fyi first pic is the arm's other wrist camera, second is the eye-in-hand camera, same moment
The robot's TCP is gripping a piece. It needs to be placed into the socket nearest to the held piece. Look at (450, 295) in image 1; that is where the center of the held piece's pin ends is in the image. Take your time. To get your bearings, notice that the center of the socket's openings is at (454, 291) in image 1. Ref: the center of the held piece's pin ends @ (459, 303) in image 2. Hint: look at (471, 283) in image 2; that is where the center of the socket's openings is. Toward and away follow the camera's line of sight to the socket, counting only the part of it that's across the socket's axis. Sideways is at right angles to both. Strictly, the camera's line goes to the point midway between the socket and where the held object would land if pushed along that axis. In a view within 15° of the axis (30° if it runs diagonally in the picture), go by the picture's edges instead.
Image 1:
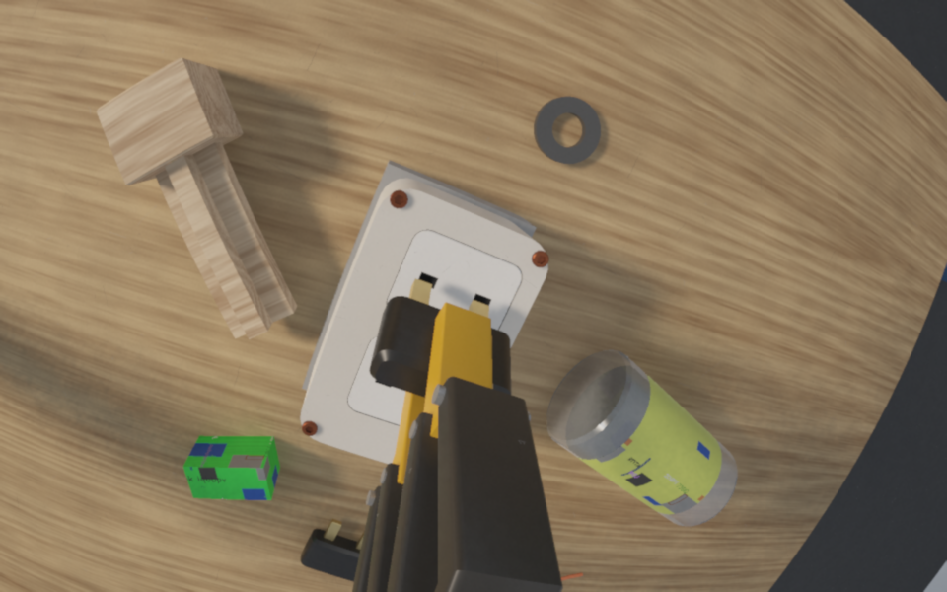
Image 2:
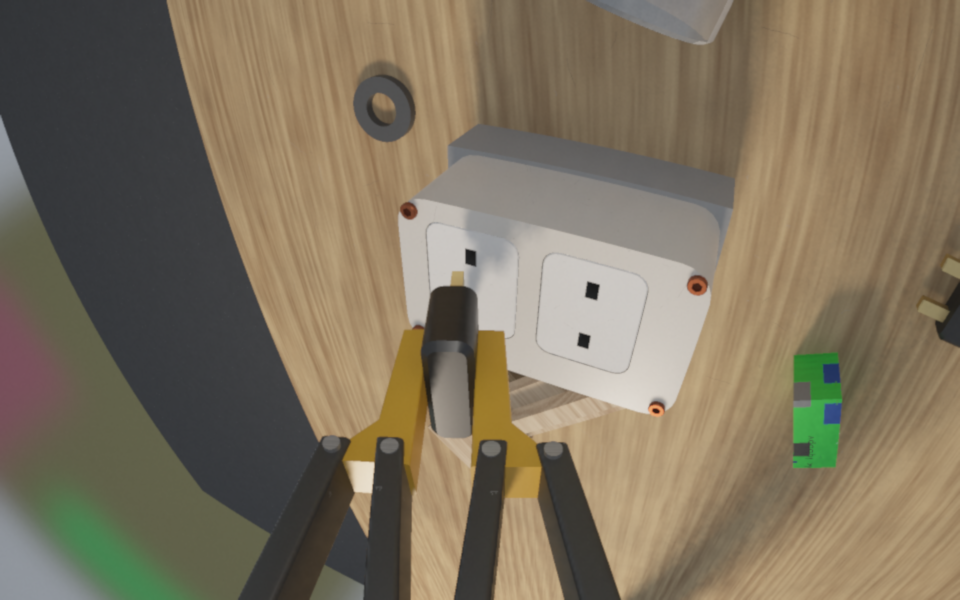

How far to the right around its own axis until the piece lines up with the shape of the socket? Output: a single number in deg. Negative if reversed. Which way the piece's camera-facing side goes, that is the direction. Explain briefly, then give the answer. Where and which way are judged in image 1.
Across its tip, its midline runs from (413, 281) to (486, 308)
Matched to the socket, that would run from (413, 280) to (486, 309)
So it's rolled about 1° to the left
Answer: 1

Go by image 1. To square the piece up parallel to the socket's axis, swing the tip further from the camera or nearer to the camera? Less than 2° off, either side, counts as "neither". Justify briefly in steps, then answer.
Tip at (450, 295)
10 mm back along its center line: (448, 314)
If it were straight, that would be at (453, 304)
The difference has a component of 7.9 px further from the camera
At about 2.78 px/mm, that's 7.9 / 2.78 = 2.8 mm
Its back end leans asin(2.8 / 10) = 16° that way, so its tip points nearer to the camera
Answer: further

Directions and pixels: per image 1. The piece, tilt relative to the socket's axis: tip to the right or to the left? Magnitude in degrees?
16° right

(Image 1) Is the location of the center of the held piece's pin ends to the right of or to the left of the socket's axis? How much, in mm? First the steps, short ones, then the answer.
Tip at (450, 295), socket at (454, 291)
Gap along the axis ≈ 8.7 mm
Pushed straight in, it lands at (448, 288)
Its miss has a component of 5.5 px to the left
Scale that way ≈ 2.7 px/mm
Offset = 5.5 / 2.7 = 2.0 mm
Answer: 2.0 mm left

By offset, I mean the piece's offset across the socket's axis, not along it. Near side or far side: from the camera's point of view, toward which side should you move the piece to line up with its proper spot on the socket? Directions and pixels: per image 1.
Far side

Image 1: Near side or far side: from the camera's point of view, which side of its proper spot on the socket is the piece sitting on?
Near side
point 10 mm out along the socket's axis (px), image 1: (458, 299)
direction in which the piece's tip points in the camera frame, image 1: [0.03, -0.63, 0.77]
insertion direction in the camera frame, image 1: [-0.15, -0.31, 0.94]
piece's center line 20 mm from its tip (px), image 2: (455, 342)
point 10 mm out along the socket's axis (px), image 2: (458, 298)
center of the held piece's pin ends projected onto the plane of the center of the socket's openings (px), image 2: (470, 289)
